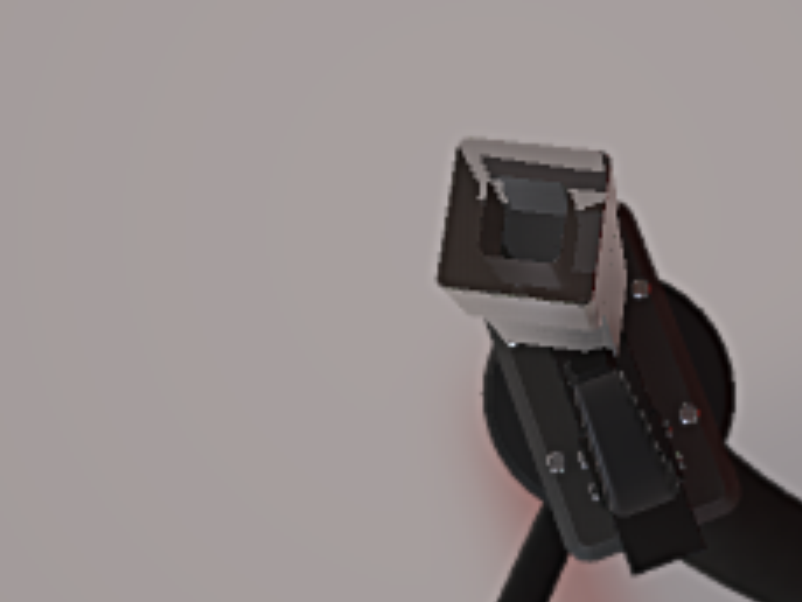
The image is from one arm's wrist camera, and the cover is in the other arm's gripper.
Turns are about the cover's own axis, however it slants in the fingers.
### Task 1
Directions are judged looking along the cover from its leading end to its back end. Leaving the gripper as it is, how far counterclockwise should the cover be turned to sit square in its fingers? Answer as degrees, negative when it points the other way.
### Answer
28
